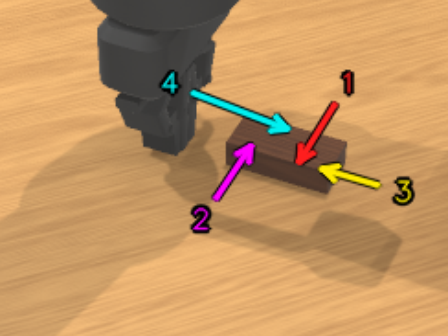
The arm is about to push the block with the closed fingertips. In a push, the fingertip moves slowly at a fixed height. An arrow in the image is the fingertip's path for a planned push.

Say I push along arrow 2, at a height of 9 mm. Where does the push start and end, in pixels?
From [216, 198] to [251, 145]

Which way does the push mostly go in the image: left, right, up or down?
up

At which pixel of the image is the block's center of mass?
[286, 153]

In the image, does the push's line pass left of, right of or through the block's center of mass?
Left of it

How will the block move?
It slides, and turns clockwise by about 40° (seen from above).
